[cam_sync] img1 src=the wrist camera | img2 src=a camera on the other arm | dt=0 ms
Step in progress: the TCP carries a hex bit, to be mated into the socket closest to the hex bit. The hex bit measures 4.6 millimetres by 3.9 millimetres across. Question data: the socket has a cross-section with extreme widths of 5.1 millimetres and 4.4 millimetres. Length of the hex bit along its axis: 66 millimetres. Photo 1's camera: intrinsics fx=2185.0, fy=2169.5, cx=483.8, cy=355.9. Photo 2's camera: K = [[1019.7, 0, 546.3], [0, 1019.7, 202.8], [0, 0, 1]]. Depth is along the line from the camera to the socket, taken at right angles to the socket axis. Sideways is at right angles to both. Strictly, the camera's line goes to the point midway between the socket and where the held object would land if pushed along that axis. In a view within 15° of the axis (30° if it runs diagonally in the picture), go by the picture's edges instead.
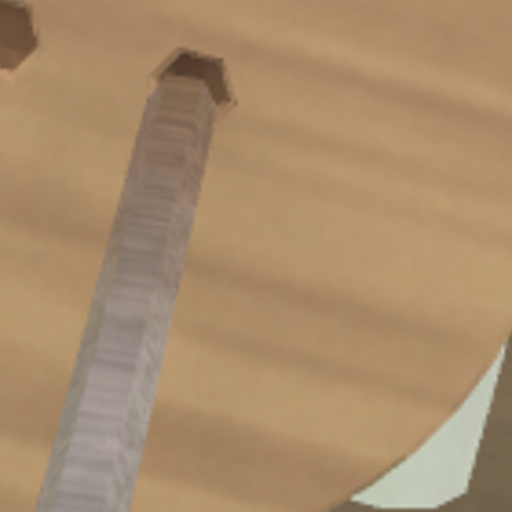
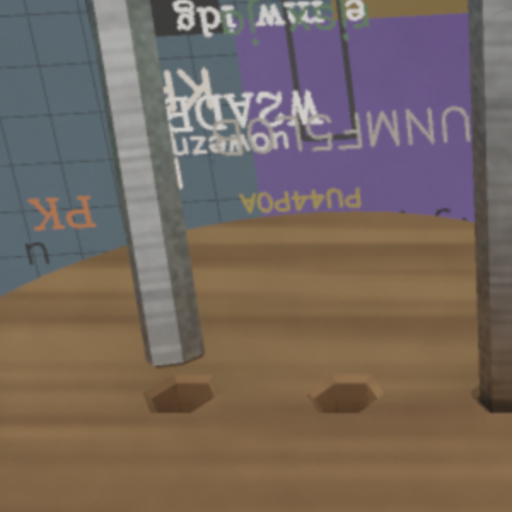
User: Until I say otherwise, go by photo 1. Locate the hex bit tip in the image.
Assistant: (183, 101)
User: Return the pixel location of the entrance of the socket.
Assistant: (191, 91)
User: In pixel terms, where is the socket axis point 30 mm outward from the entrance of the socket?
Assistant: (88, 232)
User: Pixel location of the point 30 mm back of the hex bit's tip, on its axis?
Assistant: (110, 394)
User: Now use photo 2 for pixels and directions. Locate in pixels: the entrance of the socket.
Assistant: (182, 393)
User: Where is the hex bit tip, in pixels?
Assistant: (176, 360)
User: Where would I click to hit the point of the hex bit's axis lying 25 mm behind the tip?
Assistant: (124, 38)
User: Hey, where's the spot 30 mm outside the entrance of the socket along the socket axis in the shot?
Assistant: (121, 18)
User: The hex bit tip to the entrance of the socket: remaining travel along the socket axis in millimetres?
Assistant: 3.1 mm
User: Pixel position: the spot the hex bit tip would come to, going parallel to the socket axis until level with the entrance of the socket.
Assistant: (181, 394)
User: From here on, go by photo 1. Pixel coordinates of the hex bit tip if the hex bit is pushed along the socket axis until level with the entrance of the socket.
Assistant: (191, 89)
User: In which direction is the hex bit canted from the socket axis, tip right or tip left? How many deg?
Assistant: Left, 2°
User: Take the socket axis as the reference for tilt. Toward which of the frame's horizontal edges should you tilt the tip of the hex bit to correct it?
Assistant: Toward the bottom edge
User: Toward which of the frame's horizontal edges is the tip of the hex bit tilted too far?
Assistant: Toward the top edge
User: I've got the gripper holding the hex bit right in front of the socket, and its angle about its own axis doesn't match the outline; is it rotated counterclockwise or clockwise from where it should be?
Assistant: It's rotated 5° counterclockwise from where it should be.
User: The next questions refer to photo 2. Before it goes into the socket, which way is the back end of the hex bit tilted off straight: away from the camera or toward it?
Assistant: The back end is tilted 17° away from the camera.
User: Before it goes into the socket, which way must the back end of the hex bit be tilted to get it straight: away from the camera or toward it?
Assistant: The back end must be tilted 17° toward the camera.
